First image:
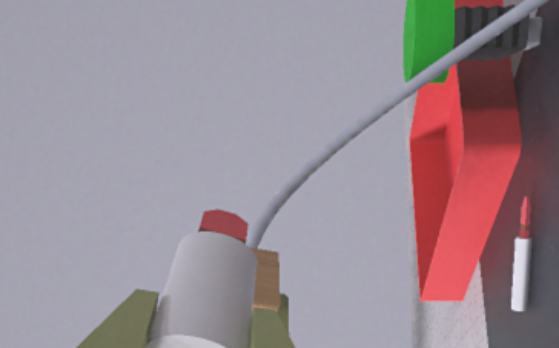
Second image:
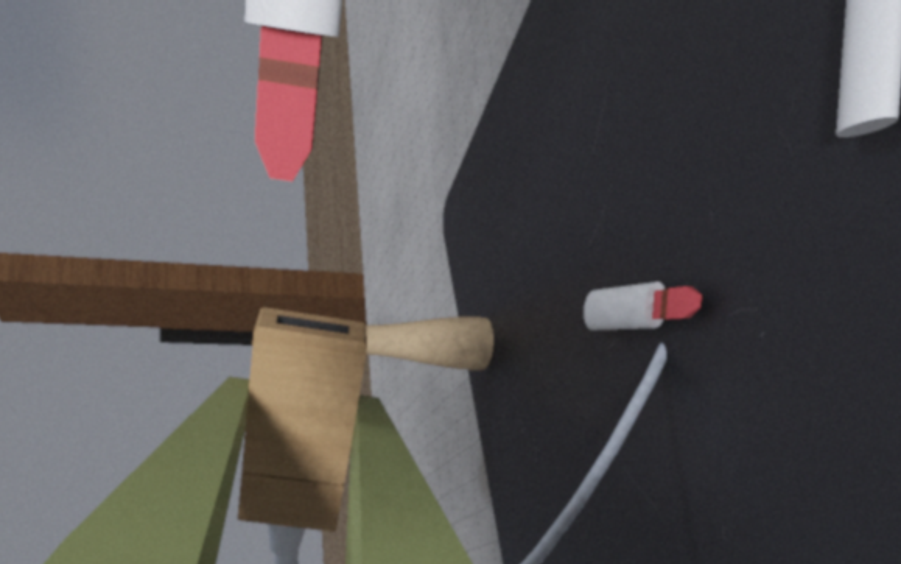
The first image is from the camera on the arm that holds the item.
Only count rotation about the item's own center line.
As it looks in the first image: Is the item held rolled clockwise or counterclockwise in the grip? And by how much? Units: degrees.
clockwise, 6°

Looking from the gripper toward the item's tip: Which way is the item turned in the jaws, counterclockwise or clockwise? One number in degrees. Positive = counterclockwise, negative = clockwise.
-6

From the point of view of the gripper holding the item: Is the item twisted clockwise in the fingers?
yes
